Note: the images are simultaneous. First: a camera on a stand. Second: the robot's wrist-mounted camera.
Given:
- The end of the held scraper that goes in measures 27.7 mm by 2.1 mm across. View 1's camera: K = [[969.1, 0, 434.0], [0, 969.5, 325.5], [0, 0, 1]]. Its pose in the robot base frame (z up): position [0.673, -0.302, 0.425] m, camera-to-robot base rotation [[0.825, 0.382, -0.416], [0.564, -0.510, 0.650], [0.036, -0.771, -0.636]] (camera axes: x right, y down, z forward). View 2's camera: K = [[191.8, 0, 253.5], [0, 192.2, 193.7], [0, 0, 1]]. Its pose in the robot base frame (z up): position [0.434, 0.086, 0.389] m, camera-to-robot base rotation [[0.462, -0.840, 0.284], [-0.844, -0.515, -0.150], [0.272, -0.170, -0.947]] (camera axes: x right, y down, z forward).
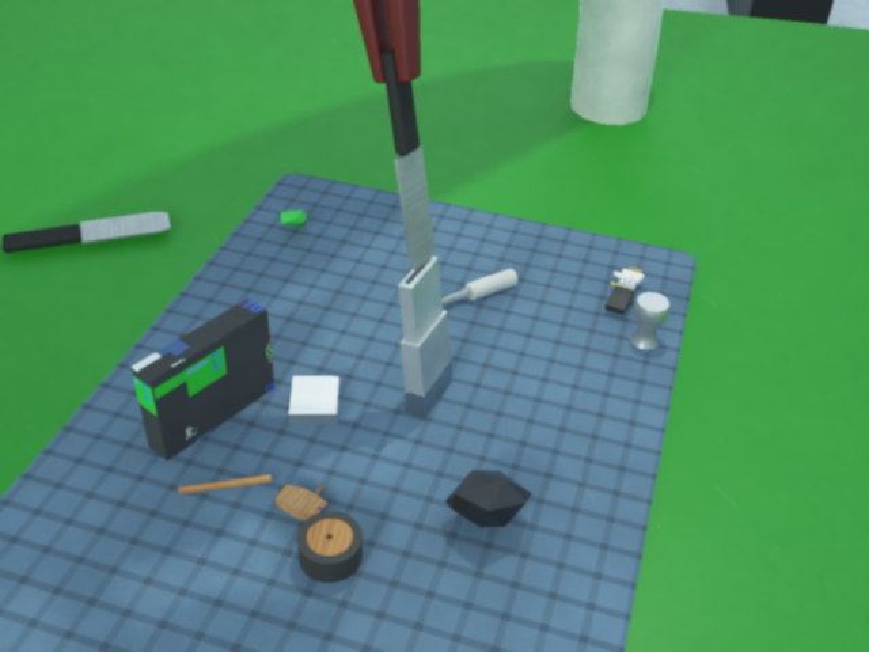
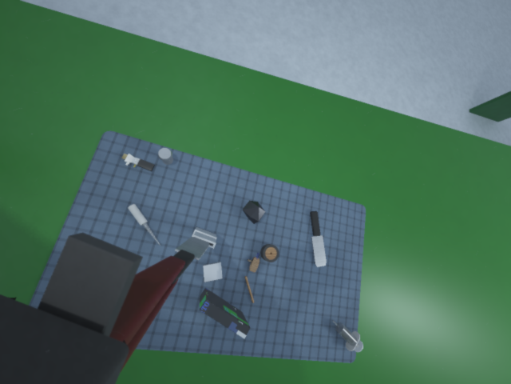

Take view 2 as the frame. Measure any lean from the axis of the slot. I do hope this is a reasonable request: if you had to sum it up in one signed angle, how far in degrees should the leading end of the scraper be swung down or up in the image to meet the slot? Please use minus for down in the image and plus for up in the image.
-3.7°

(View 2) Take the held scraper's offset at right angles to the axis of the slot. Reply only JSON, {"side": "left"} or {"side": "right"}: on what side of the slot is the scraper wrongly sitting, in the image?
{"side": "left"}

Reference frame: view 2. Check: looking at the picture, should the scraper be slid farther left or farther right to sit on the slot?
Farther right

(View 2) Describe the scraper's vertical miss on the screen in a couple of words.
Too far up

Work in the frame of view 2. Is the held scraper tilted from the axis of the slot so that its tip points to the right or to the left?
Right

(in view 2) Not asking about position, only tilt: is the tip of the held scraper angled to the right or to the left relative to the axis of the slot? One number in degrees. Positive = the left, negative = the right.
-11.4
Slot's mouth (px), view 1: [418, 270]
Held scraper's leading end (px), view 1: [423, 262]
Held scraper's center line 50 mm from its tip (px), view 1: [412, 178]
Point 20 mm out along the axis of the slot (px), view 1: [415, 240]
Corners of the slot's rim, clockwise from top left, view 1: [427, 257], [432, 258], [409, 284], [403, 283]
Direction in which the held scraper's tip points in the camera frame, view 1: [0.12, 0.90, 0.41]
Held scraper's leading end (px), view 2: [201, 240]
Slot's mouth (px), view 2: [203, 241]
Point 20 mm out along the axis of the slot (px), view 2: [203, 244]
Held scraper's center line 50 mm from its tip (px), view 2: [191, 250]
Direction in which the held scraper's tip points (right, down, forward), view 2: [-0.03, -0.01, 1.00]
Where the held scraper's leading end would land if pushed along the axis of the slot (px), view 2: [201, 239]
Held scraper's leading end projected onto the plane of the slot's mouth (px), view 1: [424, 267]

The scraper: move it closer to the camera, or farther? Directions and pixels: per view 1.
Closer

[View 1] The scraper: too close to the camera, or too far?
Too far
